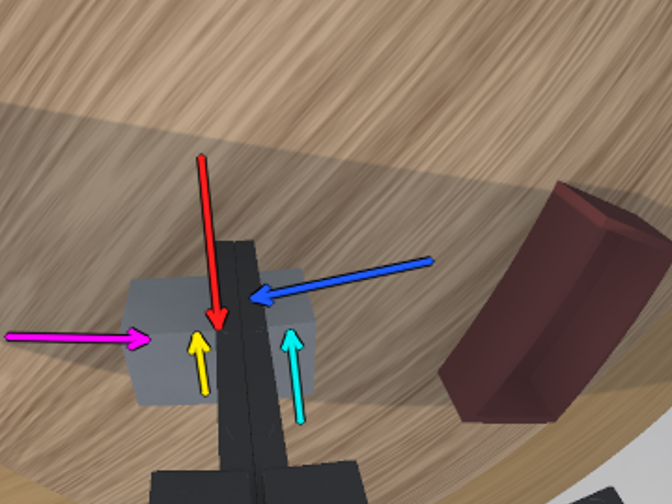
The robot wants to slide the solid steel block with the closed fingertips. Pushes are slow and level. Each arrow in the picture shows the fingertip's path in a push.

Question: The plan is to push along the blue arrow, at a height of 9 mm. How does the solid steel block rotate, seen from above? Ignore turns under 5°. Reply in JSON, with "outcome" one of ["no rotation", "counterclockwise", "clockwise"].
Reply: {"outcome": "counterclockwise"}
